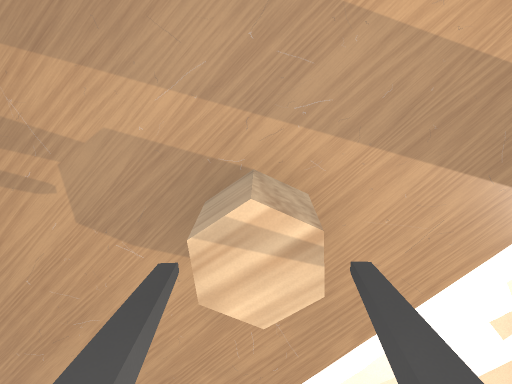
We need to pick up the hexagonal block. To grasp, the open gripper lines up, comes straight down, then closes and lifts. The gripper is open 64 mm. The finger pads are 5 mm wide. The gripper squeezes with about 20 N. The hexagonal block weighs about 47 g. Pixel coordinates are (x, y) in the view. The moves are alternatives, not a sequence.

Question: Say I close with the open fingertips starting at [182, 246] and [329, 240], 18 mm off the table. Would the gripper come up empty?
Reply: No

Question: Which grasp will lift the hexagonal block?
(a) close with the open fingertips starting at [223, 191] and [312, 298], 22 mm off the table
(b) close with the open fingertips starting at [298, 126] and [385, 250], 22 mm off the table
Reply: (a)

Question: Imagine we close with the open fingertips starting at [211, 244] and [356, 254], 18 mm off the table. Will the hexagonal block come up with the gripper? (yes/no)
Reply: no

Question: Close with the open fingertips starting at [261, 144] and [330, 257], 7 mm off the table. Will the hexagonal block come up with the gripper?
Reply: No.

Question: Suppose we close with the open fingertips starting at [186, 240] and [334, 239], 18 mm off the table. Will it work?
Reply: Yes.

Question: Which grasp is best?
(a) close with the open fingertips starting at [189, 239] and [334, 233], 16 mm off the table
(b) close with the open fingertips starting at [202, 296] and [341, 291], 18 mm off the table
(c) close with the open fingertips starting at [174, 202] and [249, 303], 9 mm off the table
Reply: (a)

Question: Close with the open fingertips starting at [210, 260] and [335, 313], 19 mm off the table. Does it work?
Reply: No

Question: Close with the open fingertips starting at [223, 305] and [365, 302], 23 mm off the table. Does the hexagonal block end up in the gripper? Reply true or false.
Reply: false

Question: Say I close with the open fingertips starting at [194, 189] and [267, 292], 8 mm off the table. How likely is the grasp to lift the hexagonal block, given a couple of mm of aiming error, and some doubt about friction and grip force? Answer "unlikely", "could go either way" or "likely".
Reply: likely
